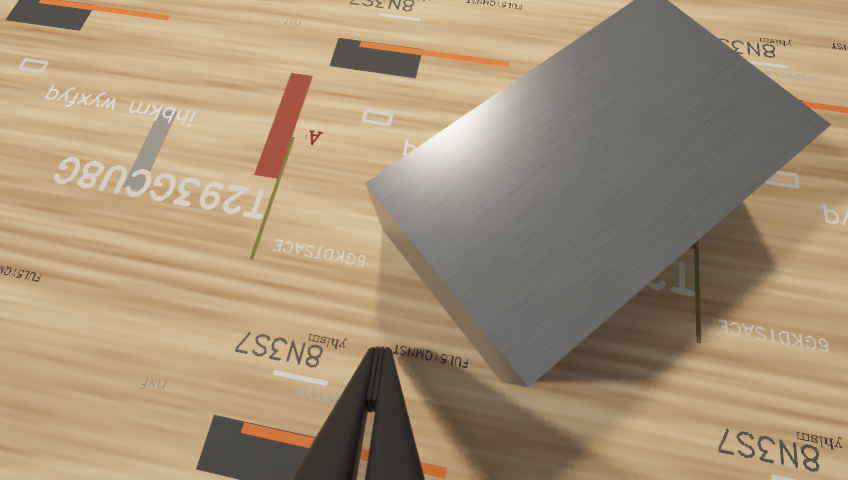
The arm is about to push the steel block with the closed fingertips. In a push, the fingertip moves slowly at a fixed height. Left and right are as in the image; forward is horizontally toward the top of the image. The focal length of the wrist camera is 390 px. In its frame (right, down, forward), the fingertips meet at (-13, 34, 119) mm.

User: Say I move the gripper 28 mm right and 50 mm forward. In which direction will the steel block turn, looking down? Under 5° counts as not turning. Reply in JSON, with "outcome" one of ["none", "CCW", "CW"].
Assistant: {"outcome": "CW"}
